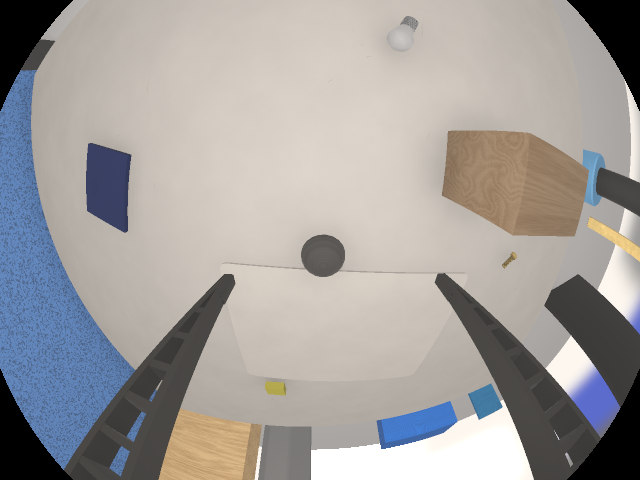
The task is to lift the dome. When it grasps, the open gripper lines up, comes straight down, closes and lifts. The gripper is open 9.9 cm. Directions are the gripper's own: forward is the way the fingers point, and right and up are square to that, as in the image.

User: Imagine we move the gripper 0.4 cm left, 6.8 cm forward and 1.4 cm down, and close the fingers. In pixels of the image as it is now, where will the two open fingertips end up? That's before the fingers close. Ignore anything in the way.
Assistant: (261, 244) and (387, 245)

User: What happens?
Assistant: A finger catches its edge, and pushes it aside.

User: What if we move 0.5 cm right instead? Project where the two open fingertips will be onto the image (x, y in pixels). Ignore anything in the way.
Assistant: (243, 279) and (443, 277)

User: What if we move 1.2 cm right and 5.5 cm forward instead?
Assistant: (277, 233) and (415, 235)

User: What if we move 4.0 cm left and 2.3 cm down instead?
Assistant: (182, 305) and (355, 316)

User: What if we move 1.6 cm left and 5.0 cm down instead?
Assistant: (229, 341) and (388, 344)
